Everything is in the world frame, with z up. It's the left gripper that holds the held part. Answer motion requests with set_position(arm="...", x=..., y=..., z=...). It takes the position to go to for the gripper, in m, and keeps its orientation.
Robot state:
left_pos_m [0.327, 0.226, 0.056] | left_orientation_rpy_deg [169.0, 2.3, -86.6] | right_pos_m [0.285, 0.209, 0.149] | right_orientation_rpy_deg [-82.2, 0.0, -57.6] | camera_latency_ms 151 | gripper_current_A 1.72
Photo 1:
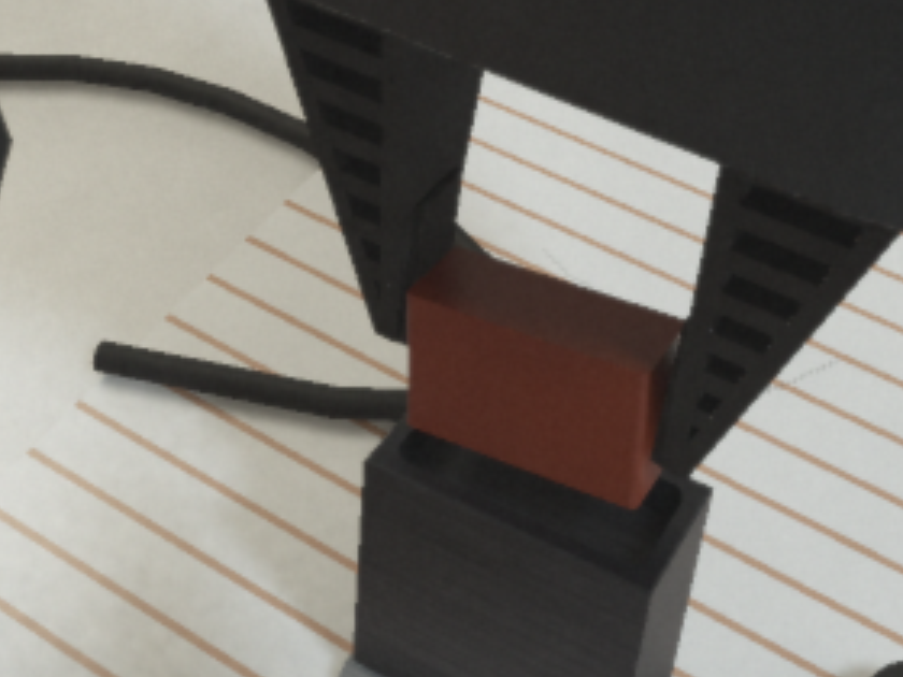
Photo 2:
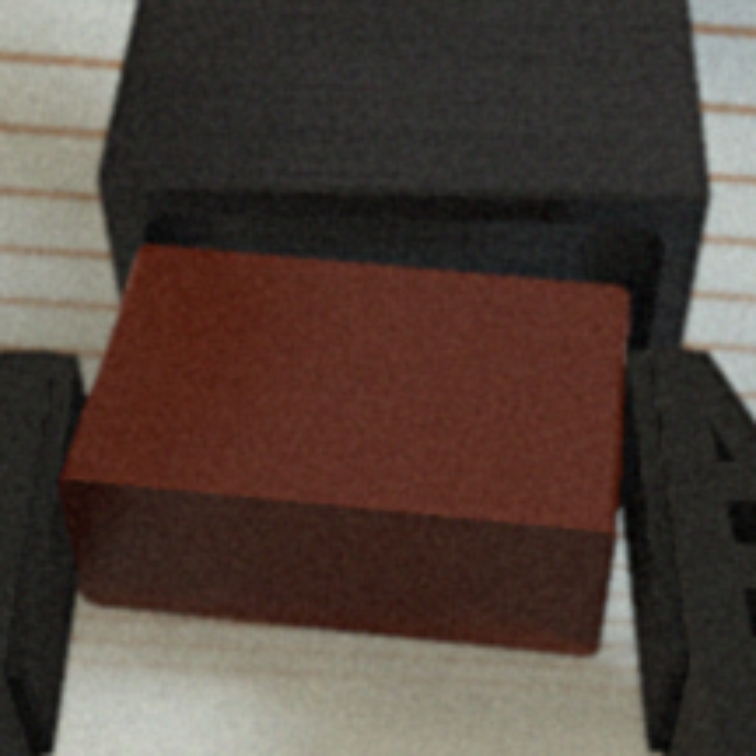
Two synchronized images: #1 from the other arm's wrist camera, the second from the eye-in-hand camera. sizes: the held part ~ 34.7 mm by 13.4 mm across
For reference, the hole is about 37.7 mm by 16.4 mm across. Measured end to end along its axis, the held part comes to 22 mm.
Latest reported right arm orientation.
[-82.2, 0.0, -57.6]
